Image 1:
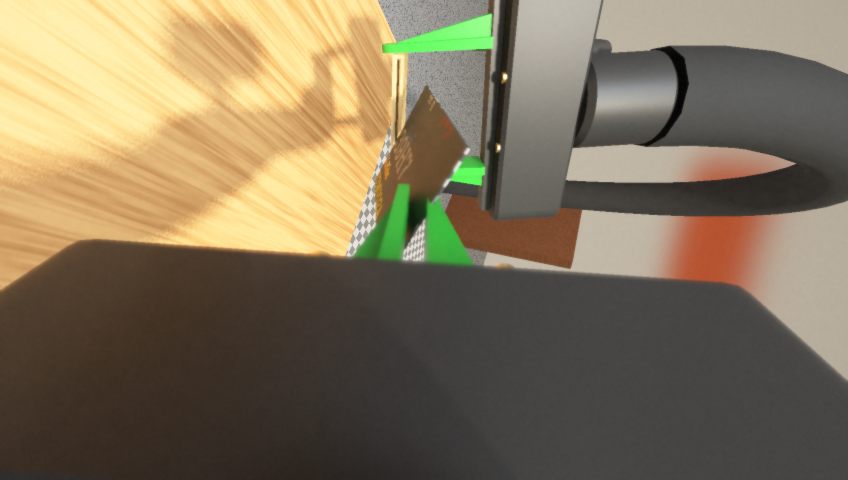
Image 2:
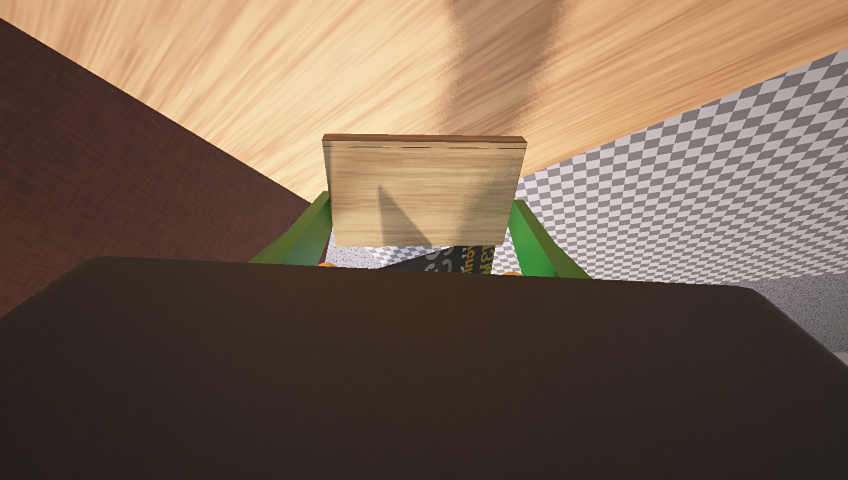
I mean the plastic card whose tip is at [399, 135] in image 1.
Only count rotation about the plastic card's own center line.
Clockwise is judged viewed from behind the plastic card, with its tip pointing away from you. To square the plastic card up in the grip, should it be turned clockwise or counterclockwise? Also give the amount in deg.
26° counterclockwise
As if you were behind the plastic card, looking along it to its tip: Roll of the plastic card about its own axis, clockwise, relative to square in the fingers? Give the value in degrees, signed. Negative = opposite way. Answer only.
26
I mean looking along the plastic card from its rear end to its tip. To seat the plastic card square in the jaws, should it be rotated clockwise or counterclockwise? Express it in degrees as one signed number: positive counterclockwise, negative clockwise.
26
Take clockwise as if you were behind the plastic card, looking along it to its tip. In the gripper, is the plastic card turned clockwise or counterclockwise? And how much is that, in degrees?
26° clockwise
